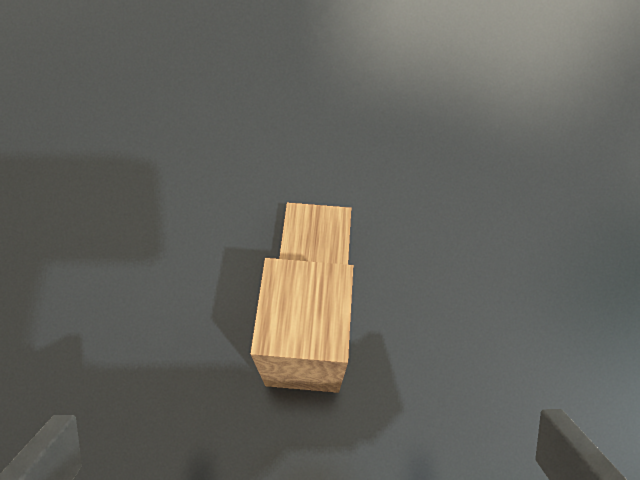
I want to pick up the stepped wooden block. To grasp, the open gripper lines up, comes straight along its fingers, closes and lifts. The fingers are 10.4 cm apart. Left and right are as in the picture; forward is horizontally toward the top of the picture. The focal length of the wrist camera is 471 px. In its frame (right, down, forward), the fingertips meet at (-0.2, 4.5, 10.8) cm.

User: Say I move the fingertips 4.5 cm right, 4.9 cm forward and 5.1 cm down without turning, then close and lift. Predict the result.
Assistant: A finger hits the stepped wooden block on the way in.

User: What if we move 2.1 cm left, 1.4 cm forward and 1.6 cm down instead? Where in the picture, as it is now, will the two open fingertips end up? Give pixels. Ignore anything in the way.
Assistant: (40, 390) and (425, 386)

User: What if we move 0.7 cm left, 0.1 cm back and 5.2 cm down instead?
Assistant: (126, 456) and (446, 451)

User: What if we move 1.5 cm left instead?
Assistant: (13, 439) and (471, 433)
